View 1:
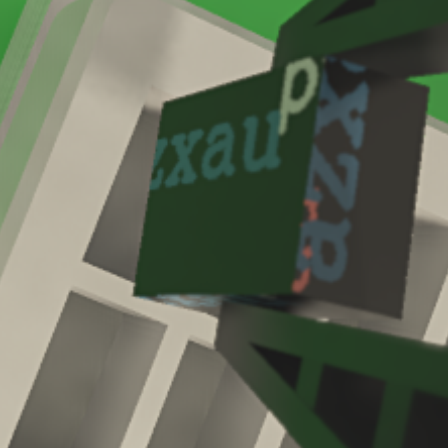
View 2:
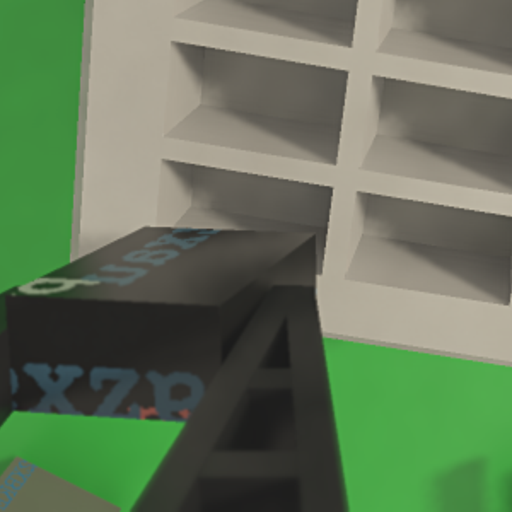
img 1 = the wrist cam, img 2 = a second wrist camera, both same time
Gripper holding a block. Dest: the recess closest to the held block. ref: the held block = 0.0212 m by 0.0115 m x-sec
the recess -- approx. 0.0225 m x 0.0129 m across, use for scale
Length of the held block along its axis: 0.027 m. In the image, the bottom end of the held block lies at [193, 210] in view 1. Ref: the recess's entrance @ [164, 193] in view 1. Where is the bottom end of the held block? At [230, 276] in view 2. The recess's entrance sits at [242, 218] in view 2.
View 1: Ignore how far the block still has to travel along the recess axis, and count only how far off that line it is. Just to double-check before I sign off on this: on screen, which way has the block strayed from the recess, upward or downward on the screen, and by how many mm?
Downward, 1.8 mm

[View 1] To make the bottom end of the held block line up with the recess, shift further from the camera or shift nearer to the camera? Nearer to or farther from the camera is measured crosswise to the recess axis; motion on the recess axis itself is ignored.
Further

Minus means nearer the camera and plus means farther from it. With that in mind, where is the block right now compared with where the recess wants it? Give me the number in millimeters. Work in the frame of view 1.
-2.2 mm

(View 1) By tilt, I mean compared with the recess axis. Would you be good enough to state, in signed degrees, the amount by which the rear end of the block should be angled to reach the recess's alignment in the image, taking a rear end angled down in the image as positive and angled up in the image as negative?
+5°

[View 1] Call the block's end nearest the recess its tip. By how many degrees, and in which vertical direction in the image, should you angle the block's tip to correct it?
5° up

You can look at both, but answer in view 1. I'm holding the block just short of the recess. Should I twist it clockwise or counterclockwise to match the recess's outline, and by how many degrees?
Clockwise, 10 degrees.

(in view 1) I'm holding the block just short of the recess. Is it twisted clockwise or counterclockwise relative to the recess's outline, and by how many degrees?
Counterclockwise, 10 degrees.

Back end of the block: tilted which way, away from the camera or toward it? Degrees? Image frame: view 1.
Away from the camera, 10°
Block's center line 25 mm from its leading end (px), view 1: [348, 188]
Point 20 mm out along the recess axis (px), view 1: [235, 192]
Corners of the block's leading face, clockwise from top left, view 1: [162, 102], [252, 128], [224, 317], [131, 296]
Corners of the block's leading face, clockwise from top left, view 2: [145, 226], [315, 233], [317, 327], [148, 318]
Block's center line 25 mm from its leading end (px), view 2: [124, 351]
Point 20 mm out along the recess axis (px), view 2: [195, 284]
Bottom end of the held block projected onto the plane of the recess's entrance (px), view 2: [260, 230]
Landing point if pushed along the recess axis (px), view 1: [147, 208]

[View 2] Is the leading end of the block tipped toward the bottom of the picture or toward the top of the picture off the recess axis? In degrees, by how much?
Down, 9°

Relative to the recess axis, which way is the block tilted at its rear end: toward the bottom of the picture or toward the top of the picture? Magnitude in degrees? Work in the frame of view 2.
Up, 9°
